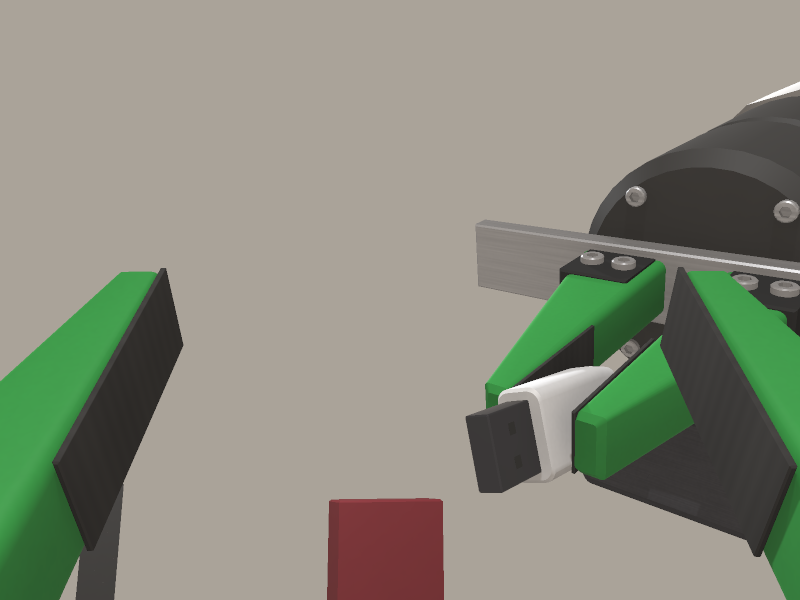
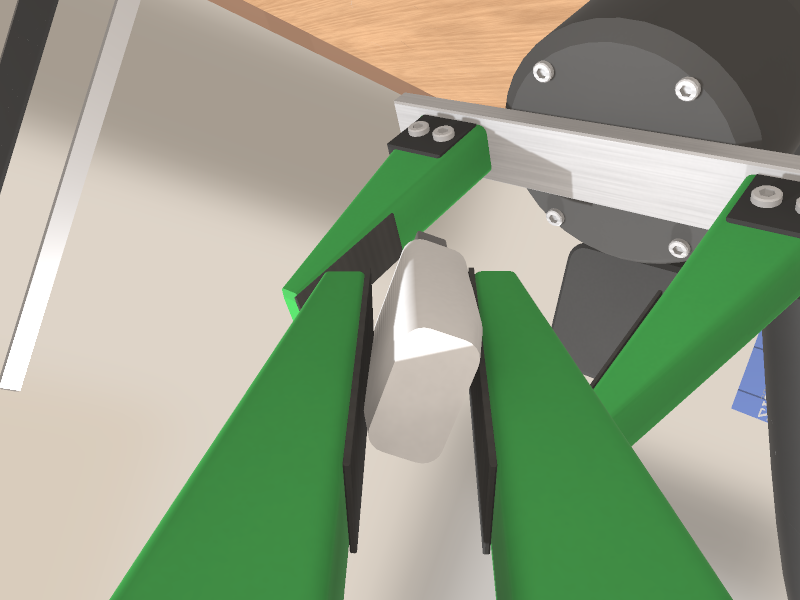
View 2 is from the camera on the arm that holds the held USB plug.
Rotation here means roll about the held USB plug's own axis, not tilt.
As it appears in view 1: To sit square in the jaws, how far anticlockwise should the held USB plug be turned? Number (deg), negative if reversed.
-20
